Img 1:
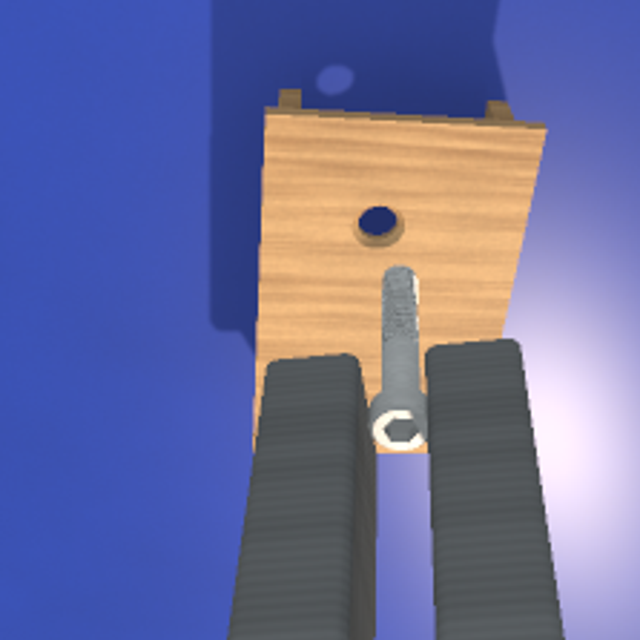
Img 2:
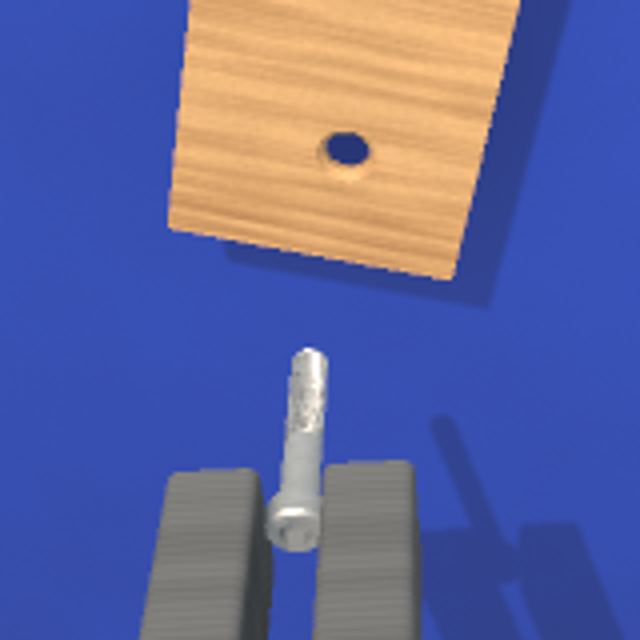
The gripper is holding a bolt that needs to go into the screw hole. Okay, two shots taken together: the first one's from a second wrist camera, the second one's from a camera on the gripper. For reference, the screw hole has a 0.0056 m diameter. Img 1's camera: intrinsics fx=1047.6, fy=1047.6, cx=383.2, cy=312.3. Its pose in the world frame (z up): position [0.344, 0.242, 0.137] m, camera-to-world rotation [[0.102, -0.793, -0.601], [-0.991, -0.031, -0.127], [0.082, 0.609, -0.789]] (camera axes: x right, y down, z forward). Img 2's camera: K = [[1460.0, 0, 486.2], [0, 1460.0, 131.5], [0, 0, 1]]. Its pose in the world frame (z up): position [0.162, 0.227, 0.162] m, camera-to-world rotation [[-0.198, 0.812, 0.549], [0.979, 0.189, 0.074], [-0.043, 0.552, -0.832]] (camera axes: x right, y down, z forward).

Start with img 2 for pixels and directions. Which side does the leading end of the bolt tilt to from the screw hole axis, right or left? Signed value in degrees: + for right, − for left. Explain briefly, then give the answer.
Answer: Leading end at (310,362)
20 mm back along its center line: (299,498)
If it were straight, that would be at (281,498)
The difference has a component of 17.3 px right
At about 10.03 px/mm, that's 17.3 / 10.03 = 1.7 mm
Its tail end leans asin(1.7 / 20) = 5° that way, so its leading end points left
So: -5
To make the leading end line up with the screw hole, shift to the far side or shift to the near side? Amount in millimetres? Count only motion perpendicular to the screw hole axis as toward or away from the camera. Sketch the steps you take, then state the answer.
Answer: Img 2: leading end at (310,362), screw hole at (346,156)
Img 1: leading end at (399,278), screw hole at (378,226)
Let g be the gap along the axis, d the offset away from img 2's camera, and s the offset to the right in img 2
s ≈ 0.9 mm
In img 2 it looks 23.2 mm out along the axis: 0.58 g + 0.82 d = 23.2
In img 1 it looks 6.1 mm out along the axis: 0.55 g - 0.81 d - 0.2 s = 6.1
Solving: g = 26.0 mm, d = 9.9 mm
So: 9.9 mm to the near side
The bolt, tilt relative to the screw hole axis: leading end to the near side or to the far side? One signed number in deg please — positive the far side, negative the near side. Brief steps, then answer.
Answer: If it were straight, the bolt would be seen about 43° from end-on
It's seen about 43° from end-on
Its tail end leans 43 - 43 = 0°
So: 0
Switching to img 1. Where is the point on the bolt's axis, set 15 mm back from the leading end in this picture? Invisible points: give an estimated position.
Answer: (400,365)
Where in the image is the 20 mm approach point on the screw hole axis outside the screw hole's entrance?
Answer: (391,314)
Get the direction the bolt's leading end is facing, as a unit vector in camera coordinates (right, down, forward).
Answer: [0.01, -0.62, 0.79]
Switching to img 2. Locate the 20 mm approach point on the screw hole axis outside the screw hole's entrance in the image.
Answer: (324,258)
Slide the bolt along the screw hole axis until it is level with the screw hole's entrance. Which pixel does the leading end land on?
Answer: (340,220)
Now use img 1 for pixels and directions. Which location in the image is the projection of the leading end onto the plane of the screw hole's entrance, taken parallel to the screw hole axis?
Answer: (381,163)
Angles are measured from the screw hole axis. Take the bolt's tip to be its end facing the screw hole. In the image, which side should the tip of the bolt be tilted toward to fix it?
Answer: Left
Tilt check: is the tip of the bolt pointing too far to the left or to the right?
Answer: right
